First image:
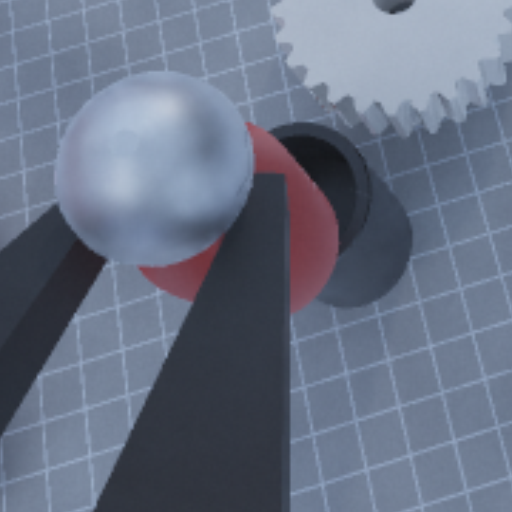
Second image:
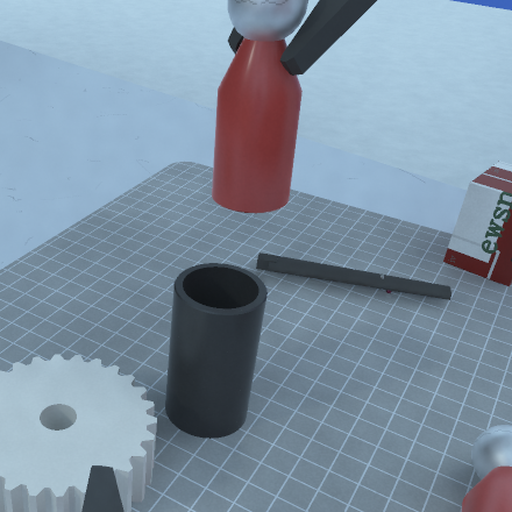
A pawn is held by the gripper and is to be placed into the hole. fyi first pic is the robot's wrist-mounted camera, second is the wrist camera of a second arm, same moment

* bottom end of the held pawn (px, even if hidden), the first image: (267, 244)
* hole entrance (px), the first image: (294, 197)
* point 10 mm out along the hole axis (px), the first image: (279, 185)
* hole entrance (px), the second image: (220, 286)
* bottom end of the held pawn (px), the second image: (249, 198)
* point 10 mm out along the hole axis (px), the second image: (224, 257)
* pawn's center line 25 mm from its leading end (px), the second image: (257, 110)
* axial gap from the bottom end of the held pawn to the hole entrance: 24 mm
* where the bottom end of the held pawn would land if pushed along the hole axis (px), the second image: (240, 269)
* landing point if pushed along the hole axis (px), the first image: (306, 266)
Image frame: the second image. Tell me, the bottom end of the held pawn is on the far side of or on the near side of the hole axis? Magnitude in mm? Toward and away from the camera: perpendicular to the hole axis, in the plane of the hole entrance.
11 mm to the far side
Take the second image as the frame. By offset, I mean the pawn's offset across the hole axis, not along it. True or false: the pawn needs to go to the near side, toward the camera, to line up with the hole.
True
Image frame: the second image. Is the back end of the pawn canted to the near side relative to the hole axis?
no
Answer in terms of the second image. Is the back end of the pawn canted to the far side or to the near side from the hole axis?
far side
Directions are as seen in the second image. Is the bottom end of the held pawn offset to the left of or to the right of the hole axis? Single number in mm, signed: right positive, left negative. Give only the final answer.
5
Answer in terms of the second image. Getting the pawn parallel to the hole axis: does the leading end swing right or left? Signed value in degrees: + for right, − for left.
-2.5
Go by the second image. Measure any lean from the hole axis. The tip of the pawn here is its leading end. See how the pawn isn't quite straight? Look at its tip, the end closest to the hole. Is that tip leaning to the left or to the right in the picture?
Right
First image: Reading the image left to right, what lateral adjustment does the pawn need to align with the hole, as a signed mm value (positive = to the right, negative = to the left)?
-3 mm
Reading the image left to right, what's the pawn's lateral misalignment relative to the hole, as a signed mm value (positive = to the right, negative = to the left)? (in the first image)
+3 mm
